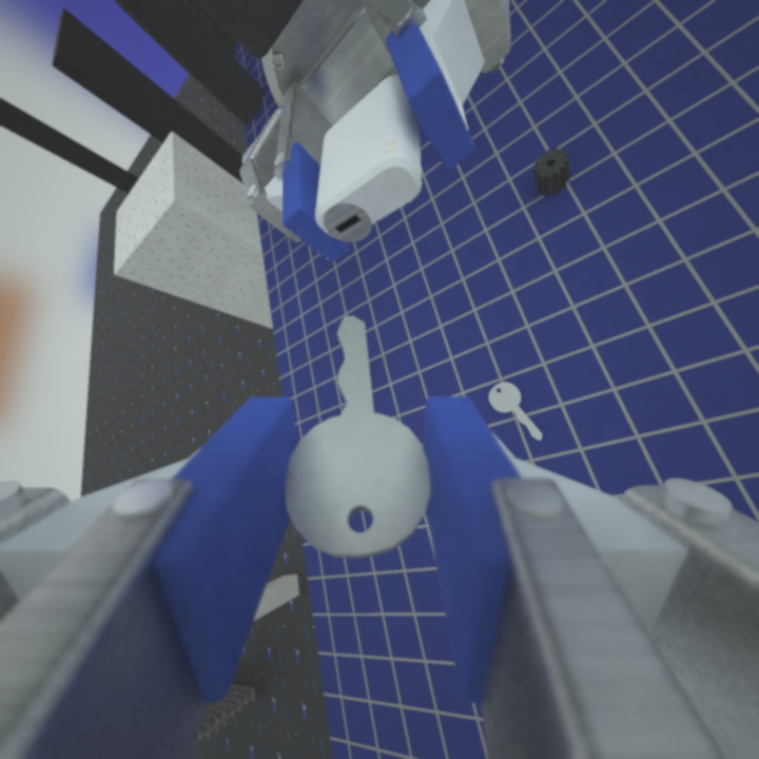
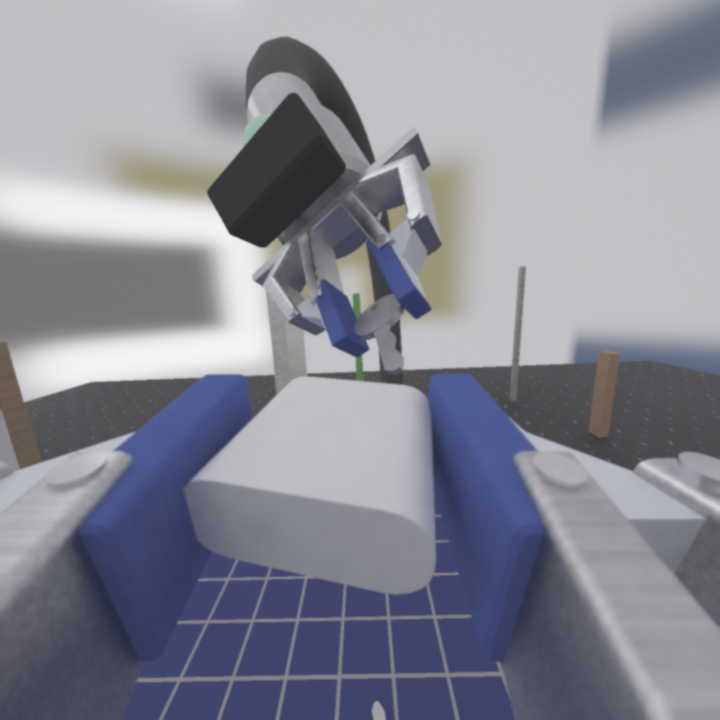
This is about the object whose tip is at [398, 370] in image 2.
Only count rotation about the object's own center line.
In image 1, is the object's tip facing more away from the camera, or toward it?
away
